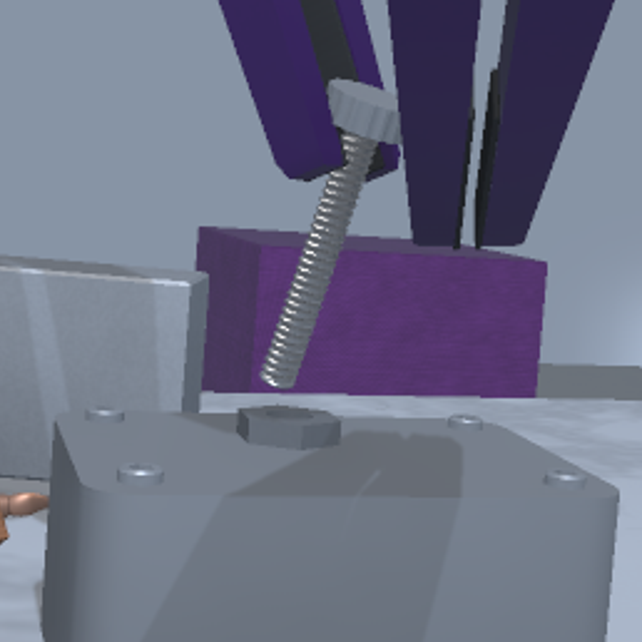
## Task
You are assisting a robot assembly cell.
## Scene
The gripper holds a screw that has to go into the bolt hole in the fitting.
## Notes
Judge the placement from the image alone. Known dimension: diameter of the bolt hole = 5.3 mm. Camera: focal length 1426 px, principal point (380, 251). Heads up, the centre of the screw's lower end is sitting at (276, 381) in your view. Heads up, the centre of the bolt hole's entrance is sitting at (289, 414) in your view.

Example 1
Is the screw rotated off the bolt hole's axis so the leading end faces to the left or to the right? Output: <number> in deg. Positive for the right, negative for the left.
-13.5
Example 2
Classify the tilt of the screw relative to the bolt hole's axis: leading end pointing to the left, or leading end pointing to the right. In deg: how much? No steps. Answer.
13.5° left
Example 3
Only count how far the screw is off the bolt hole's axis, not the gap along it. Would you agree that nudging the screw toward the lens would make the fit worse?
Yes
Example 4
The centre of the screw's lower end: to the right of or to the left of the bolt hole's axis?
left
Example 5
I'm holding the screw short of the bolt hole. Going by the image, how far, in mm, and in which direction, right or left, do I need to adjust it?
1.7 mm, right
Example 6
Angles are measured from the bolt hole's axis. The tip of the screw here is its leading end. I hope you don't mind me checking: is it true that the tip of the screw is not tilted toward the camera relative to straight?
Yes
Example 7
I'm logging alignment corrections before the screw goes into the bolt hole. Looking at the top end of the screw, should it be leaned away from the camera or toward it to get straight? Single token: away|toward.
away
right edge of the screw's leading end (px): (293, 386)
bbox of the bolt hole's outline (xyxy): [265, 410, 313, 419]
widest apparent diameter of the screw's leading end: 36 px
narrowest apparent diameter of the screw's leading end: 14 px
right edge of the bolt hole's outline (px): (313, 416)
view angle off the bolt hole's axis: 79.5°
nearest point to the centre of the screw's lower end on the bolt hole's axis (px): (292, 376)
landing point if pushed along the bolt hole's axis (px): (273, 420)
